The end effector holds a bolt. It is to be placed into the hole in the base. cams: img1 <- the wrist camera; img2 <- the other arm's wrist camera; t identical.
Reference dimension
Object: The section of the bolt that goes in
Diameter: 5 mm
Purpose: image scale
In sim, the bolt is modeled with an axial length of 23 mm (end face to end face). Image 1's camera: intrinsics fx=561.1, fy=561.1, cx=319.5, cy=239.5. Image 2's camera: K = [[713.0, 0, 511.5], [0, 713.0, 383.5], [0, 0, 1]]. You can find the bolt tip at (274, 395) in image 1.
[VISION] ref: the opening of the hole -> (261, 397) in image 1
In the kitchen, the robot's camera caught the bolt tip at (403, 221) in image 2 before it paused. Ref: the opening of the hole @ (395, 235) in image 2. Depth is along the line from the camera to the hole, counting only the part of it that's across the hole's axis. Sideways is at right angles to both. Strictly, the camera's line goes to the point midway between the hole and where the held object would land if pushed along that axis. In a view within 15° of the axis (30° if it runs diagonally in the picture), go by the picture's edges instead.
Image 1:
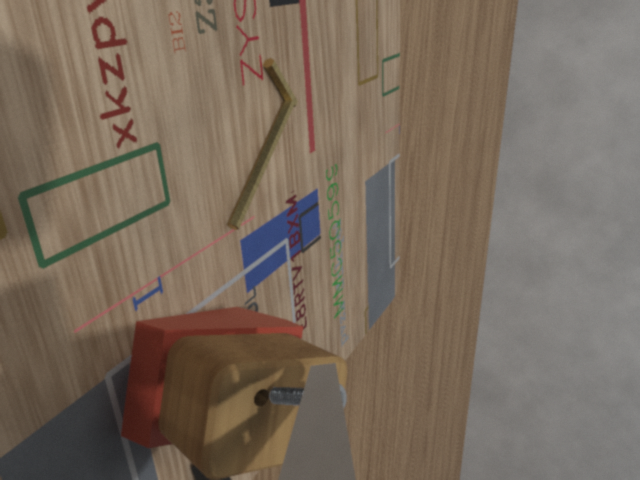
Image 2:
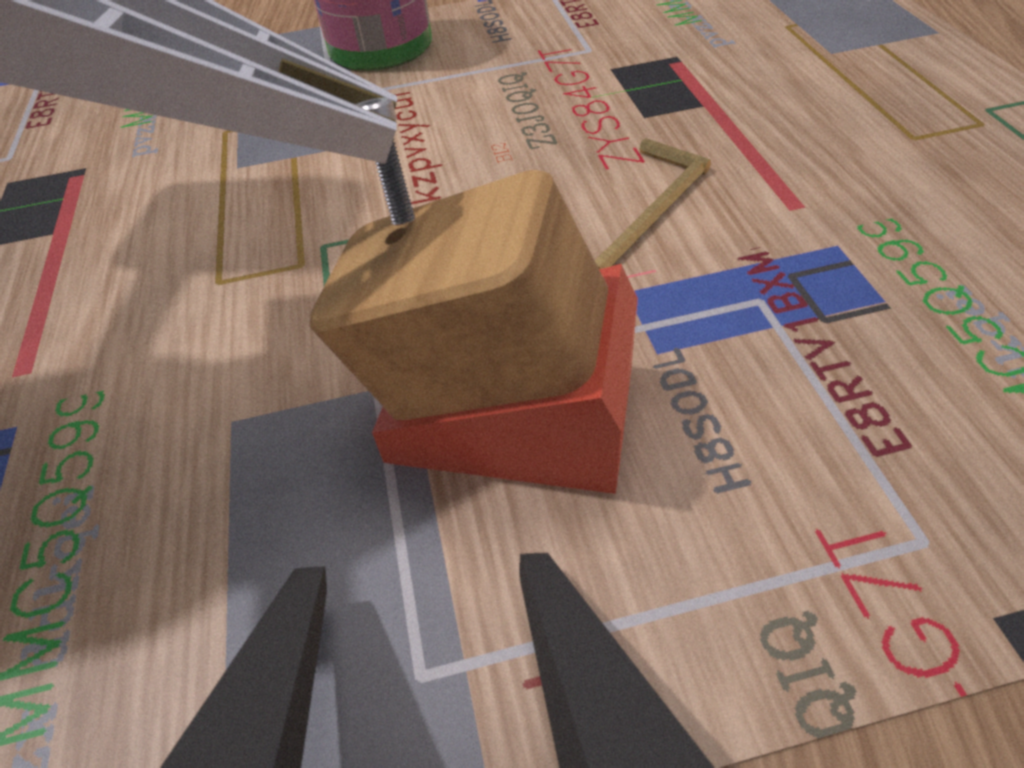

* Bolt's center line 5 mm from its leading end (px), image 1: (287, 396)
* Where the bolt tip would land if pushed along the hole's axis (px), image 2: (409, 228)
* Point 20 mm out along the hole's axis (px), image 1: (303, 424)
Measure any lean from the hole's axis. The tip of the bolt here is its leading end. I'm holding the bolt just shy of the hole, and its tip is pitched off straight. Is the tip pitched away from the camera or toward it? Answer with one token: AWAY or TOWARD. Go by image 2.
TOWARD
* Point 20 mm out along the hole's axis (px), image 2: (336, 154)
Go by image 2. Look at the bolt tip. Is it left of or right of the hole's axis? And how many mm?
Right, 3.1 mm
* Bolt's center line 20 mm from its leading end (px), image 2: (375, 119)
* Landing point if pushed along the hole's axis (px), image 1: (270, 393)
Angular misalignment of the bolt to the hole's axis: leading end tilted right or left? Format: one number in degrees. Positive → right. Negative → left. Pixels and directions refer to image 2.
-19
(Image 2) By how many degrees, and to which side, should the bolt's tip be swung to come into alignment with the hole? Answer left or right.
19 degrees, right
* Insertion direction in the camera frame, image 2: [0.45, 0.63, 0.64]
